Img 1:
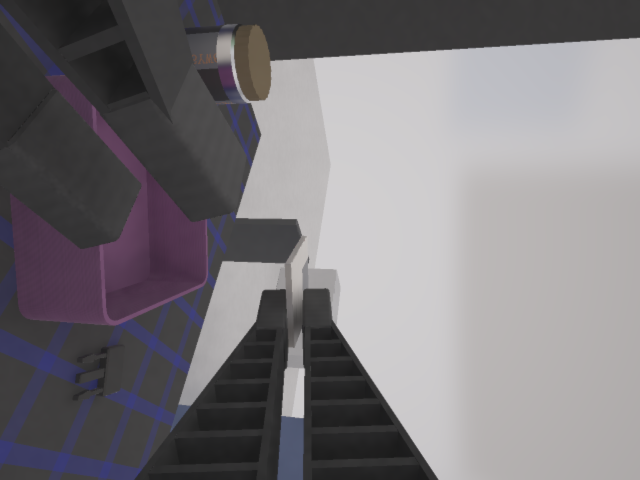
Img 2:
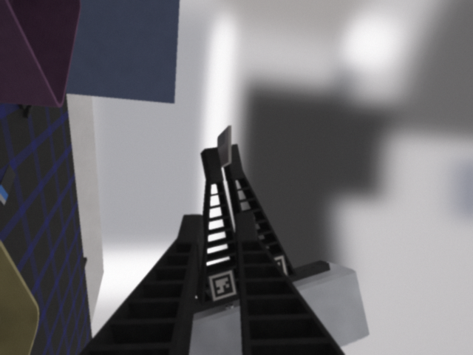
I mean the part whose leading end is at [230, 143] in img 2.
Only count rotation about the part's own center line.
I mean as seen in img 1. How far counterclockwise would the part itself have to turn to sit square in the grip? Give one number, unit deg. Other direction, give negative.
12
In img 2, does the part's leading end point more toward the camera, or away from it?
toward
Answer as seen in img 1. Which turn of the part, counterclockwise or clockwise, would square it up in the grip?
counterclockwise
